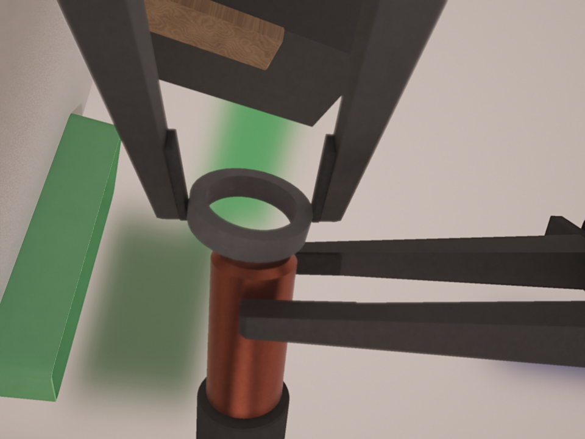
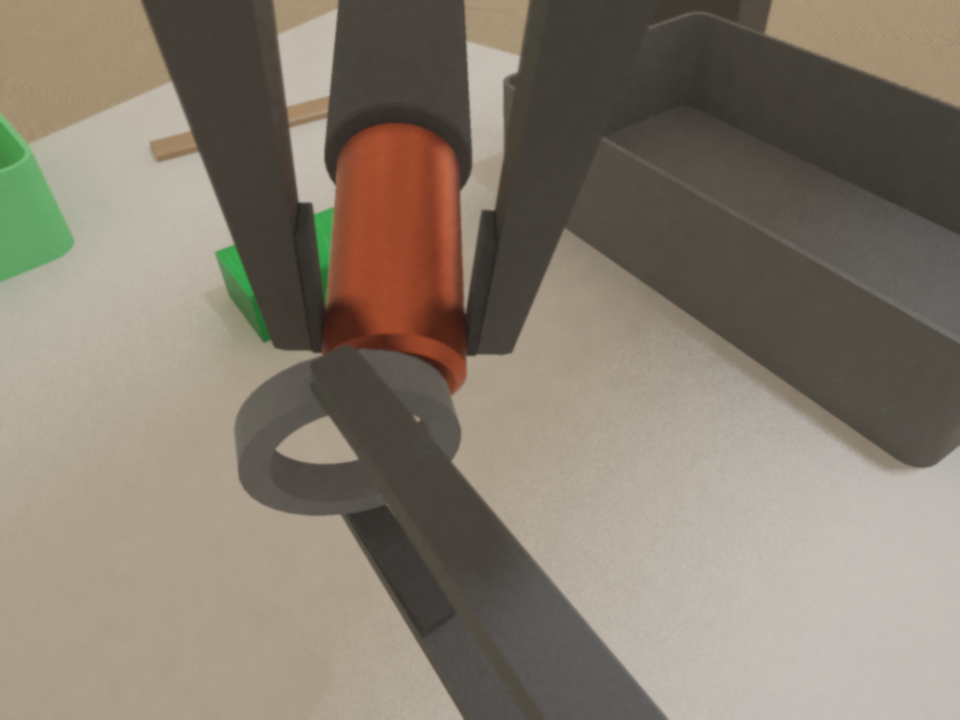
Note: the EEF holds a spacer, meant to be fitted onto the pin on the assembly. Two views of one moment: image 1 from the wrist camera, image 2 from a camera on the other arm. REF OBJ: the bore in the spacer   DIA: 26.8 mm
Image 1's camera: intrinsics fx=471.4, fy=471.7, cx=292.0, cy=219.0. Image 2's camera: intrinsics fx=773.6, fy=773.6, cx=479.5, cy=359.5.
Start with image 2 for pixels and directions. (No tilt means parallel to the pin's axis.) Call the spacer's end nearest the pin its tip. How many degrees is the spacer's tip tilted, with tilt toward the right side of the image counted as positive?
-12.2°
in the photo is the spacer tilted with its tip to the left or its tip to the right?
left
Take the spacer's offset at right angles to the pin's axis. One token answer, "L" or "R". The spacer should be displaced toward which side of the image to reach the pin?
R
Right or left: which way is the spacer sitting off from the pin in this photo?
left
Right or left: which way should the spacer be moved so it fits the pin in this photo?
right
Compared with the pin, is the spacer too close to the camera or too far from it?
Too far
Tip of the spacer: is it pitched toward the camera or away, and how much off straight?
Away, 7.1°
